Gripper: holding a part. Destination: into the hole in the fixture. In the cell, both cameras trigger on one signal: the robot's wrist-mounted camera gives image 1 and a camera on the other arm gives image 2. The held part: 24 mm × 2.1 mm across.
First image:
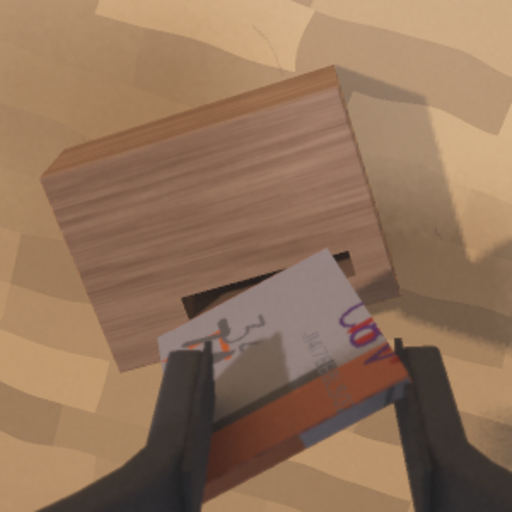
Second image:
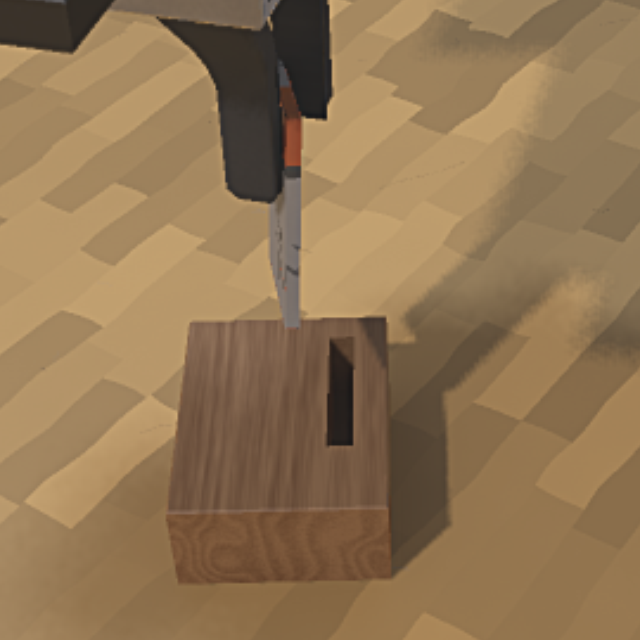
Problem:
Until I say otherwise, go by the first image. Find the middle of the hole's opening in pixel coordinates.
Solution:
(267, 286)
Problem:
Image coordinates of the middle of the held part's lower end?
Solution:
(245, 298)
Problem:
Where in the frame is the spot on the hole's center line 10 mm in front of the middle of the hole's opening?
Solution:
(265, 316)
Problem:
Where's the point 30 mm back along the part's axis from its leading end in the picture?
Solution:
(295, 431)
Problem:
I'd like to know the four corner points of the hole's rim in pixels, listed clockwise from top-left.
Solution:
(180, 297), (348, 250), (356, 275), (189, 321)
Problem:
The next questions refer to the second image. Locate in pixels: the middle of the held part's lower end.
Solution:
(283, 292)
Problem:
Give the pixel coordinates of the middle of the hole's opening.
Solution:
(340, 389)
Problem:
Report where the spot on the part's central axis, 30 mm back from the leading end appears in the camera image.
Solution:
(284, 101)
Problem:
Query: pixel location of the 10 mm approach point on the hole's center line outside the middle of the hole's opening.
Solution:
(337, 341)
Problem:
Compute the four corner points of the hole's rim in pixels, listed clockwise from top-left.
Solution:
(329, 337), (354, 336), (352, 445), (326, 446)
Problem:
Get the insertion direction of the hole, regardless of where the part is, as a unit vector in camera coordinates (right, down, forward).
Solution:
[0.03, 0.70, 0.71]
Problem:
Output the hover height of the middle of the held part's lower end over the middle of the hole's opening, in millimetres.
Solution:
19.9 mm
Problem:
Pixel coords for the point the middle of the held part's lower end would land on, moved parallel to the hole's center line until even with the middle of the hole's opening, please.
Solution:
(293, 390)
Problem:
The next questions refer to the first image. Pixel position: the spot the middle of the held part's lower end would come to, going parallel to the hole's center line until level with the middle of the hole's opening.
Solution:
(252, 240)
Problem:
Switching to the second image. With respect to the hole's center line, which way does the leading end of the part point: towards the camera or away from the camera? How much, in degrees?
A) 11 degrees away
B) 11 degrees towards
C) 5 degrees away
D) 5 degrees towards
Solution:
B
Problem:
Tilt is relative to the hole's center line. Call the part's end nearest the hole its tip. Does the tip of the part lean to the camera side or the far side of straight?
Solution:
It leans to the camera side, by 11°.
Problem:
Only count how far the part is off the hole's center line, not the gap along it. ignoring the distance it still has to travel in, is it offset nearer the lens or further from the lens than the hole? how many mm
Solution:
further from the lens, 0.7 mm
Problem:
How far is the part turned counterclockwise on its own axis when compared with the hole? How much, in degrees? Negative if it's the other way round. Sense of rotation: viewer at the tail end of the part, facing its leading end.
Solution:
9
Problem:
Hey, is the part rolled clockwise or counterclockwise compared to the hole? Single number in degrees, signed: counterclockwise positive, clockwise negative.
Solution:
9
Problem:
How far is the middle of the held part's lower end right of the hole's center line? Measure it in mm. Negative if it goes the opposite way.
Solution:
-7.6
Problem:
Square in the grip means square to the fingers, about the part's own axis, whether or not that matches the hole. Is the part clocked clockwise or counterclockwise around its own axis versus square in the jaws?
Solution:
counterclockwise
